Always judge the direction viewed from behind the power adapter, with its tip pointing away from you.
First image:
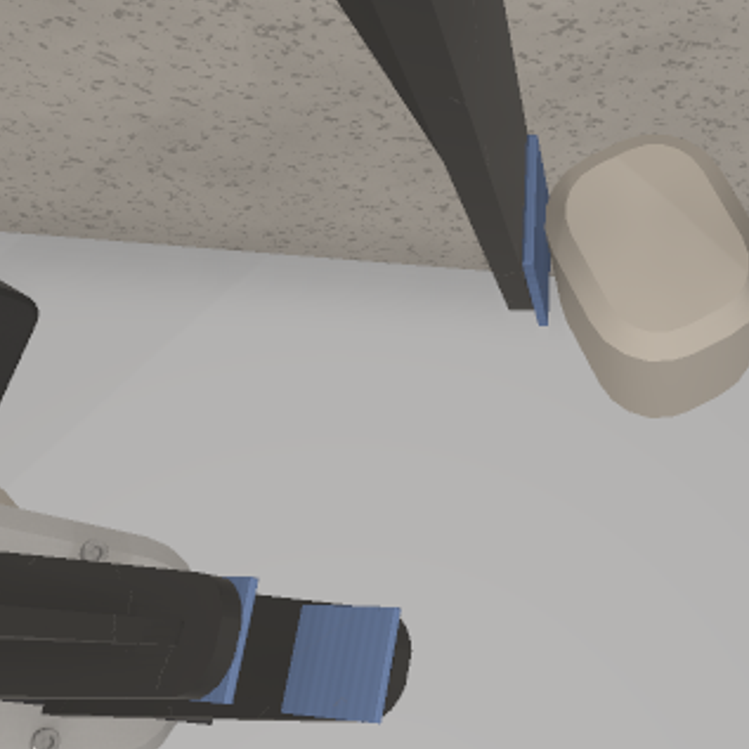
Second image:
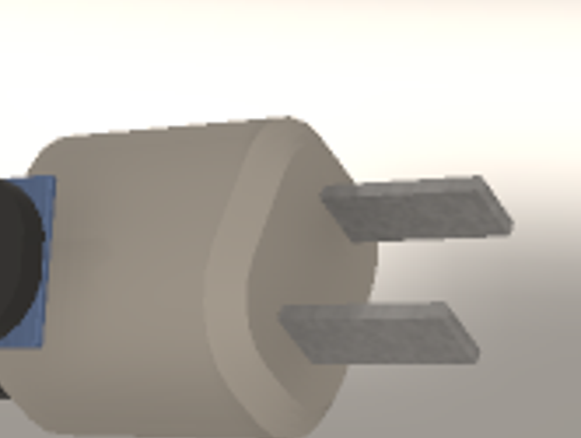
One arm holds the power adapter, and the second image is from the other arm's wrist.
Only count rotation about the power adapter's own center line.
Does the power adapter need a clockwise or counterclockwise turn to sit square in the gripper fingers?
clockwise

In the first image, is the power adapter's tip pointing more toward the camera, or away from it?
away
